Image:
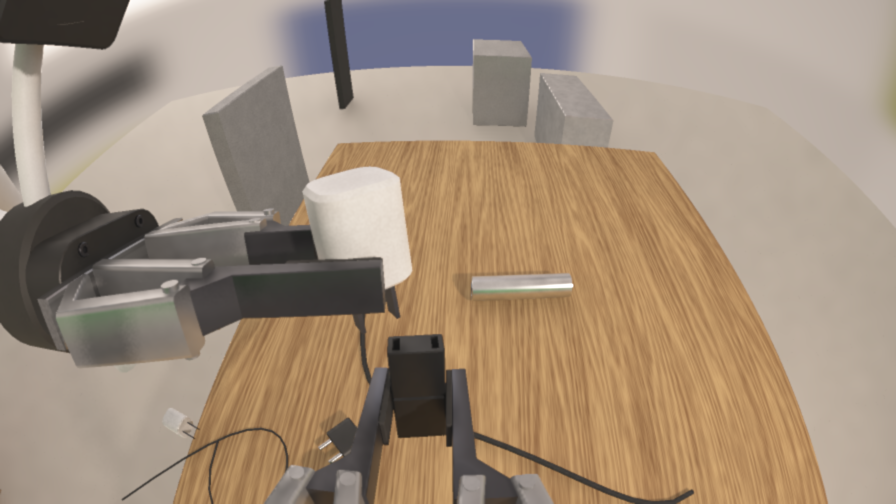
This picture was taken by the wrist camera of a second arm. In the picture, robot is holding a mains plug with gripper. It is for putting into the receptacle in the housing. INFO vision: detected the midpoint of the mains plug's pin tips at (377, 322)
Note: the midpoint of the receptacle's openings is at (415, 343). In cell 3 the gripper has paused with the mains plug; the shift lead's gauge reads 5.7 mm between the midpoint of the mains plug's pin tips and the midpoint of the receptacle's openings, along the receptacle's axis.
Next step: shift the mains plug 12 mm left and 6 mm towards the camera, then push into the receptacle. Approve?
No. That move goes the wrong way. Tilt the mains plug's tail end 5° right and 7° away from the camera, pivoting on its leading end. Roll it 29° clockwise, as seen from its tail end. Move the mains plug 12 mm right and 6 mm towards the camera. Then guide it straight in.

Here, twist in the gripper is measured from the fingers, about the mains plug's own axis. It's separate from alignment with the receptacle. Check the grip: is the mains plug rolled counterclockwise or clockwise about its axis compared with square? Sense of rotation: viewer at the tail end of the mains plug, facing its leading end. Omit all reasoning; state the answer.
counterclockwise

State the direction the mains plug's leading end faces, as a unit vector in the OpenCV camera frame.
[0.08, 0.88, 0.46]

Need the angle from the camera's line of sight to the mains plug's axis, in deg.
54°

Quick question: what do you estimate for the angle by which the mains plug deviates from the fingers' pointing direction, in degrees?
85°

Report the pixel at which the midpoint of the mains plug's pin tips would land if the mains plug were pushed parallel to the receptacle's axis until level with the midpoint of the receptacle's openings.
(379, 336)
